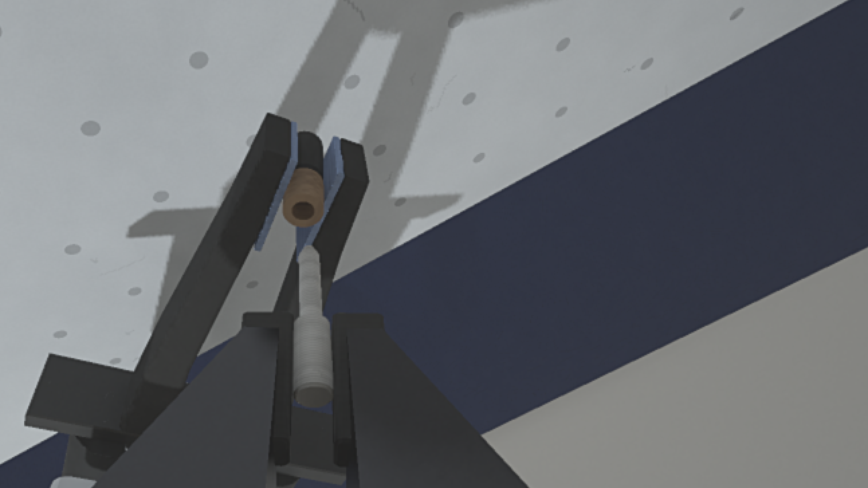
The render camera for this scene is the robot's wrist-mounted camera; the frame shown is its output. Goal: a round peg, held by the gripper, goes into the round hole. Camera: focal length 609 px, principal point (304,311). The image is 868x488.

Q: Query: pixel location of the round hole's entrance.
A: (303,210)
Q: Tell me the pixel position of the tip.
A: (308,249)
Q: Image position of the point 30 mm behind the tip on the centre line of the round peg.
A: (312,364)
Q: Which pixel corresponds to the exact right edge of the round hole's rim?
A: (314,211)
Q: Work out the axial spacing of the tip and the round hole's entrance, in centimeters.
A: 0.2 cm
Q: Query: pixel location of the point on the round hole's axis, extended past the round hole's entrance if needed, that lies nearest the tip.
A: (302,219)
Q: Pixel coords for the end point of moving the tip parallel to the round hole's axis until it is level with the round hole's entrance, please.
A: (308,241)
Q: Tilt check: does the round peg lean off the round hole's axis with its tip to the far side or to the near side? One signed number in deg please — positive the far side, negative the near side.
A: +2
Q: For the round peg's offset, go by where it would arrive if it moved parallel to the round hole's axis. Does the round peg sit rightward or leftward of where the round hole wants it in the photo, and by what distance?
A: Rightward, 1 mm
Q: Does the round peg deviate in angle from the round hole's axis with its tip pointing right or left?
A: left
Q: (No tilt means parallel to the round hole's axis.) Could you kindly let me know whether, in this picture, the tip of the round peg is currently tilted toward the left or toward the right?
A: The tip is tilted toward the left.
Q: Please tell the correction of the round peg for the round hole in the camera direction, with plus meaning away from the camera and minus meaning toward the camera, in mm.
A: -8 mm
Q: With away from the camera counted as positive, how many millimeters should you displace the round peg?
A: -8 mm
